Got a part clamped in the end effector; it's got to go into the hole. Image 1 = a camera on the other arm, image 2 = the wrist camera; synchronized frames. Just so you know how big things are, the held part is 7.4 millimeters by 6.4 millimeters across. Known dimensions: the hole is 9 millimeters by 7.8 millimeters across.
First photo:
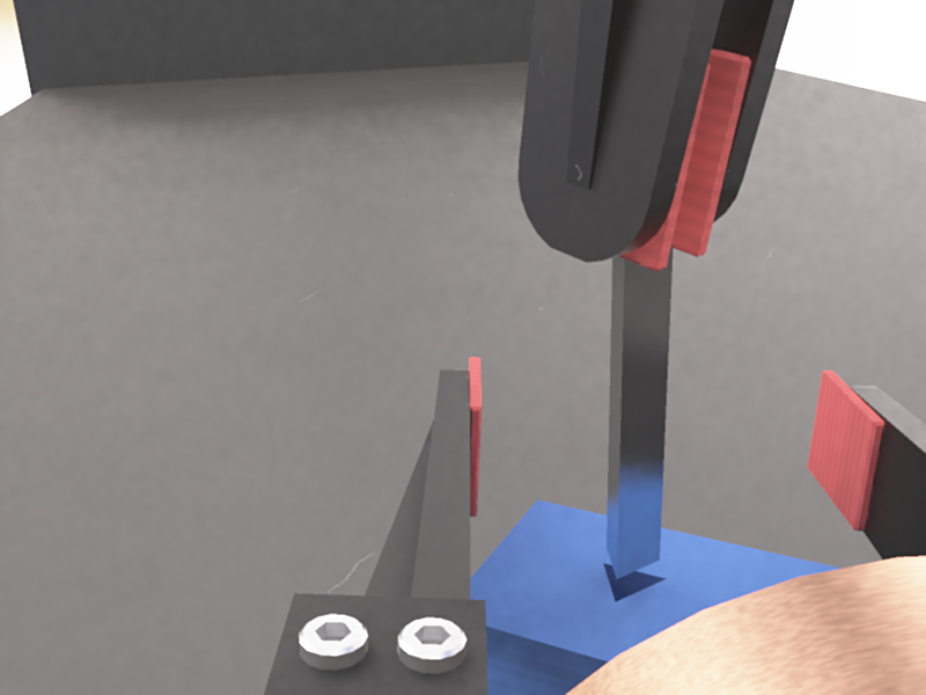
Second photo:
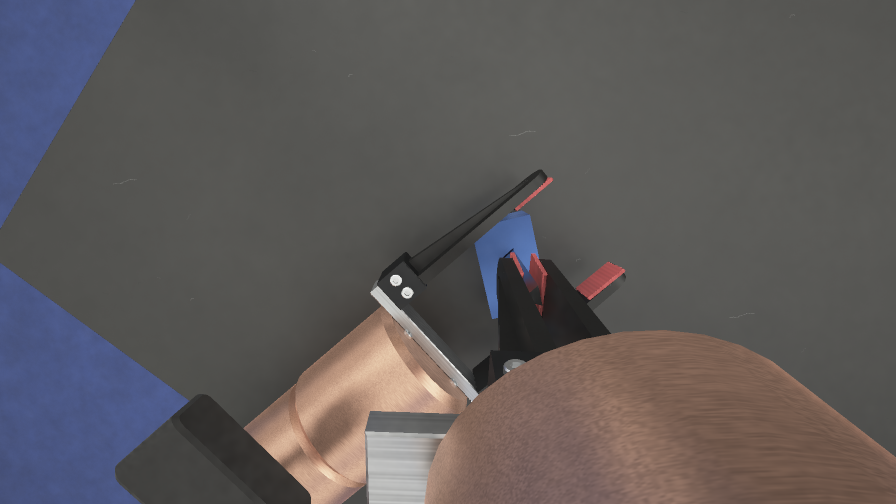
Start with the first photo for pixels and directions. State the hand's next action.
It's lined up and straight, so slide it straight in.
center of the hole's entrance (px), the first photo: (628, 580)
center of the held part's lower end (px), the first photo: (627, 561)
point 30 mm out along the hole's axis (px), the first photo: (634, 373)
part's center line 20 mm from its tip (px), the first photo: (631, 425)
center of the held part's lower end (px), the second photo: (510, 257)
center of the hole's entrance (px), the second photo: (510, 257)
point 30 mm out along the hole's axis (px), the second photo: (517, 269)
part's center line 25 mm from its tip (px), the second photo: (516, 267)
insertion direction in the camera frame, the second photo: [0.05, -0.15, 0.99]
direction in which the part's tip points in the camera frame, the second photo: [0.05, -0.15, 0.99]
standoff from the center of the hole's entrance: 2.9 mm
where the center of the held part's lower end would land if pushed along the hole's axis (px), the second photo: (510, 256)
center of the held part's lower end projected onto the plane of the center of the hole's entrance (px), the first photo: (627, 580)
